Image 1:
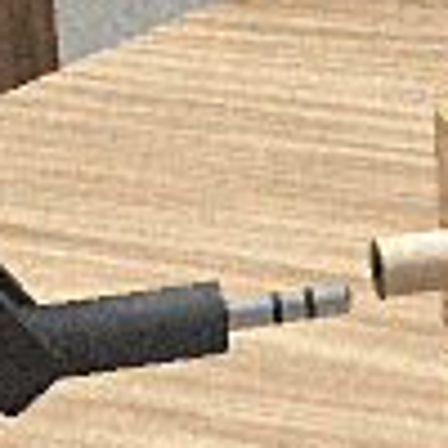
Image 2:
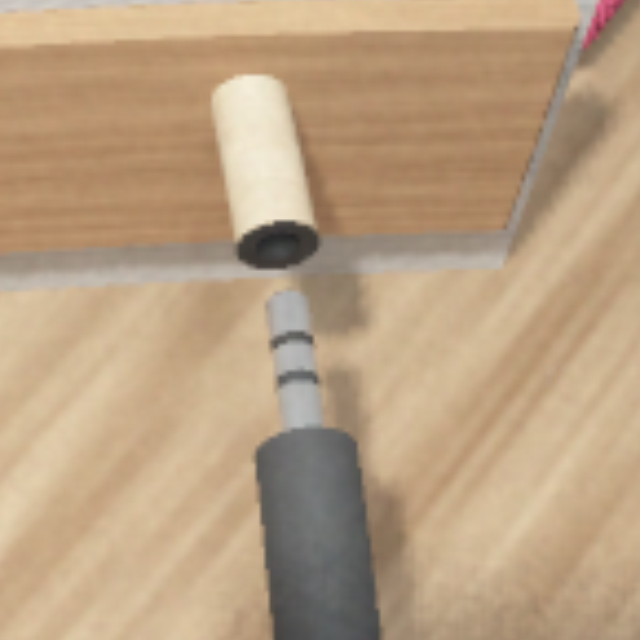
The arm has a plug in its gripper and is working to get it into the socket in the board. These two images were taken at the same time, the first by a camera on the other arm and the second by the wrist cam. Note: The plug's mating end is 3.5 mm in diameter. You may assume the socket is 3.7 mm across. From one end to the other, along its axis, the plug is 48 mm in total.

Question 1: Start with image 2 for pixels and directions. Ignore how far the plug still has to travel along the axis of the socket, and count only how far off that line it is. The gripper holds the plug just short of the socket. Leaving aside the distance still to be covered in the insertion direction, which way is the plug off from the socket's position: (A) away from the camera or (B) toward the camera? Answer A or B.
A
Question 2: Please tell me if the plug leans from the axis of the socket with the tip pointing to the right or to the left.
Right
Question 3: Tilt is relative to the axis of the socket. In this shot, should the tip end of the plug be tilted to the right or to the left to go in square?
It should be tilted to the left.
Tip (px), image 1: x=350, y=297
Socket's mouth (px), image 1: x=377, y=270
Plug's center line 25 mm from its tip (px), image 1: x=116, y=332
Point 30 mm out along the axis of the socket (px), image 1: x=99, y=312
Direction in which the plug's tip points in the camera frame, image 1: [0.93, -0.11, 0.36]
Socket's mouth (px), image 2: x=277, y=245
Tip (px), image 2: x=286, y=298
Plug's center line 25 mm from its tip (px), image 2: x=321, y=583
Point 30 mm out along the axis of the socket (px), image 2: x=336, y=587
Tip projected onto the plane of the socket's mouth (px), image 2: x=279, y=263
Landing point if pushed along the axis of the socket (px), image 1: x=379, y=292
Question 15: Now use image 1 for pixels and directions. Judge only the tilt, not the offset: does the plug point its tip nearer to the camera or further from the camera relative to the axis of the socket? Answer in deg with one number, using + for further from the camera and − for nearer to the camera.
-2.0
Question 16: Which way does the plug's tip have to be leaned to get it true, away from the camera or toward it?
Away
